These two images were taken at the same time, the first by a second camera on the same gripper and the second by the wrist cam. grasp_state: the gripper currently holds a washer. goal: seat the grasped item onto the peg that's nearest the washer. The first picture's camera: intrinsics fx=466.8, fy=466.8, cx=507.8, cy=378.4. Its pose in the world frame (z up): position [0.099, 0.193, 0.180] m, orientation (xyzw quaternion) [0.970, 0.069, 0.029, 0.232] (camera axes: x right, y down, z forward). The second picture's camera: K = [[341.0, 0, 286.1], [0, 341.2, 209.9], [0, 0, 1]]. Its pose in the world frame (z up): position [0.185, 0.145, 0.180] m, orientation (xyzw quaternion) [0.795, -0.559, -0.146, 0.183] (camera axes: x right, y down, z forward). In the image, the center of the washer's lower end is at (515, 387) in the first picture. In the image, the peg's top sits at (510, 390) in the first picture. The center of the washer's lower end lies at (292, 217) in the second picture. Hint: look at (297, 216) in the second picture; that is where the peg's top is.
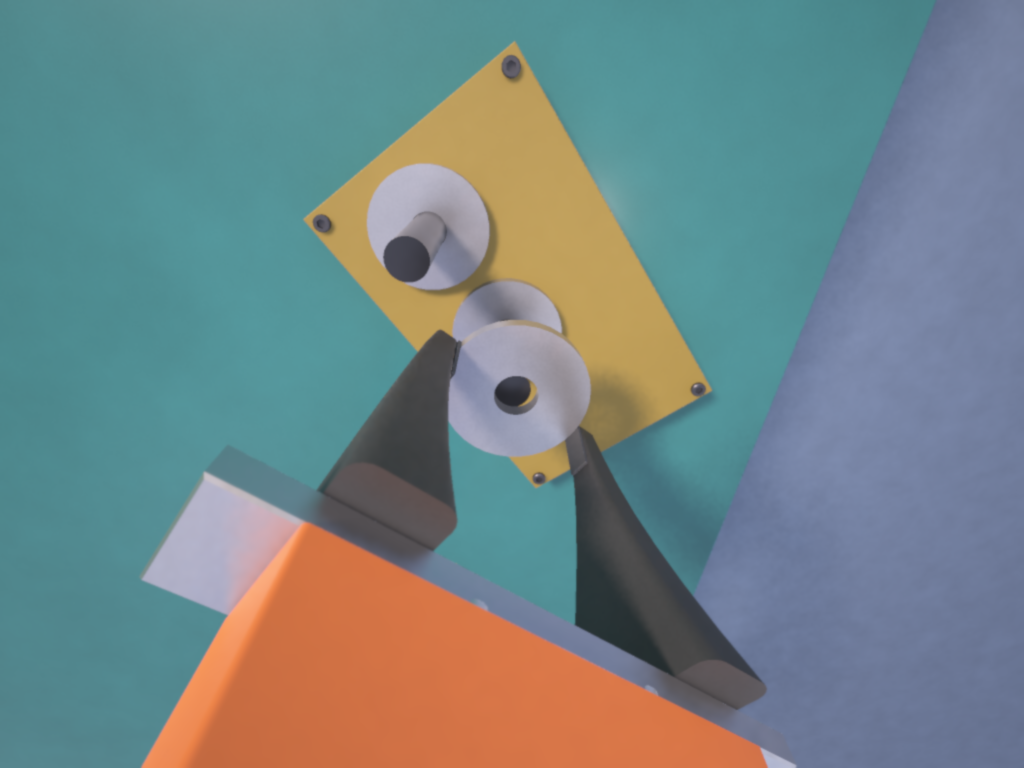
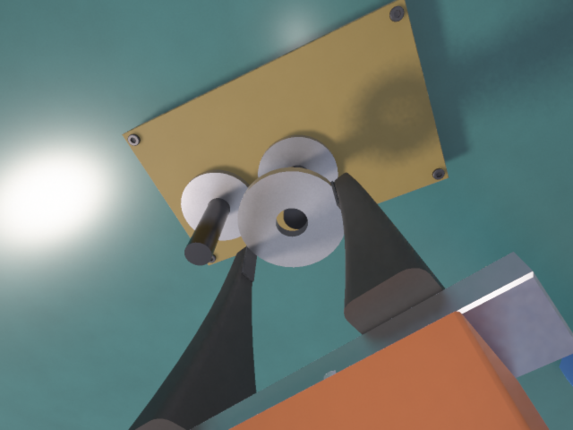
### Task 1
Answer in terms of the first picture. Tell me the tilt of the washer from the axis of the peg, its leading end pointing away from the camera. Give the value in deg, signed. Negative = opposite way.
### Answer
0

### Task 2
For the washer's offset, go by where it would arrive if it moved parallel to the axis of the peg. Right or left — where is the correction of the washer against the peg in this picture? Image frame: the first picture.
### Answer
Left

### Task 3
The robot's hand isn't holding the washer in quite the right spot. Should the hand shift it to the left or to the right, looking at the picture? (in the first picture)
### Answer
It should shift it to the left.

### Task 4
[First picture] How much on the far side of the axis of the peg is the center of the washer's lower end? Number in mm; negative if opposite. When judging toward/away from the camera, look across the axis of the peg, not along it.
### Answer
-3.0

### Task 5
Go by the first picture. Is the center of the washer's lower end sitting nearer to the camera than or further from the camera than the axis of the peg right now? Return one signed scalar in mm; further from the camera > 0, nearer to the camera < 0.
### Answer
-3.0

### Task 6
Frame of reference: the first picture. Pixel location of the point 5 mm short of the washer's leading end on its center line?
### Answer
(516, 395)

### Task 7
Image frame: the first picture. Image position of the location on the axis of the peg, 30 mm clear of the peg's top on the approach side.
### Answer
(513, 440)

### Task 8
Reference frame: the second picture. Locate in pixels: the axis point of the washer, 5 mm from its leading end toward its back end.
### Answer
(291, 222)

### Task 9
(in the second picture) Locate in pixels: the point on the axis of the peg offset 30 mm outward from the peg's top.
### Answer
(298, 253)

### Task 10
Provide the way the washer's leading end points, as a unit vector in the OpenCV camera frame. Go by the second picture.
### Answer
[0.03, -0.46, 0.89]

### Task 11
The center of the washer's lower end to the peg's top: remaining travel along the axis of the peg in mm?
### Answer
4.2 mm

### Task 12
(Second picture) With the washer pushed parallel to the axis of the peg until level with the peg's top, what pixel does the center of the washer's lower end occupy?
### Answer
(292, 212)

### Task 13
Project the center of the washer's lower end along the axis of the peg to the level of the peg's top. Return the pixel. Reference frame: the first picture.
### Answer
(515, 382)

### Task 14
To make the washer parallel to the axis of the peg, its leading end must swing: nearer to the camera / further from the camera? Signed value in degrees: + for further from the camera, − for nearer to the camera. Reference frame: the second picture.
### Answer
0

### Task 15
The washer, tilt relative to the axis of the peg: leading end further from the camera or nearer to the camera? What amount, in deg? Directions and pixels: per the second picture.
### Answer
0°

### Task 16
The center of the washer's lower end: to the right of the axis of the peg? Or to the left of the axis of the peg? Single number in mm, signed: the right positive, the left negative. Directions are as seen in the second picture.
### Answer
-2.7

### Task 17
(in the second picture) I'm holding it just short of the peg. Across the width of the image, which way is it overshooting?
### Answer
To the left.
